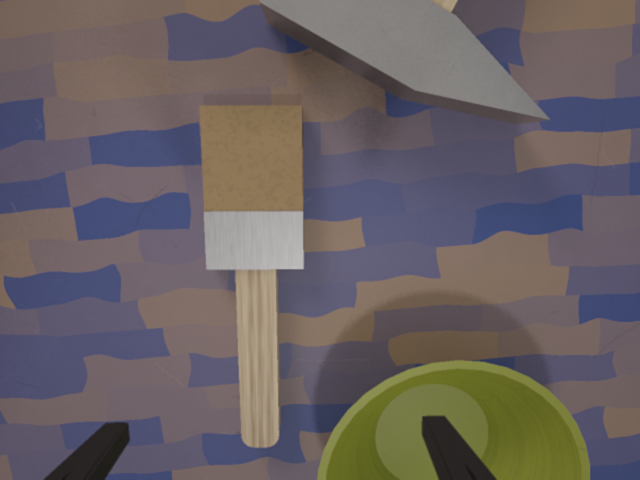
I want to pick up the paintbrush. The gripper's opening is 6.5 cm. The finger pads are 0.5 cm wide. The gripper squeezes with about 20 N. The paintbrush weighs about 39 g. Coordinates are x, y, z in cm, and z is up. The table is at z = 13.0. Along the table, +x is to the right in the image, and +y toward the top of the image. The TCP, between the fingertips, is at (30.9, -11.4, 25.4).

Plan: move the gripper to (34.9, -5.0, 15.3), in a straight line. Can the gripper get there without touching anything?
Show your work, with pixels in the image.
Path of the gripper's tip: (275, 428) to (390, 145)
Height above the table: 12.4 cm to 2.3 cm
Nothing is in the way.
Answer: Yes.
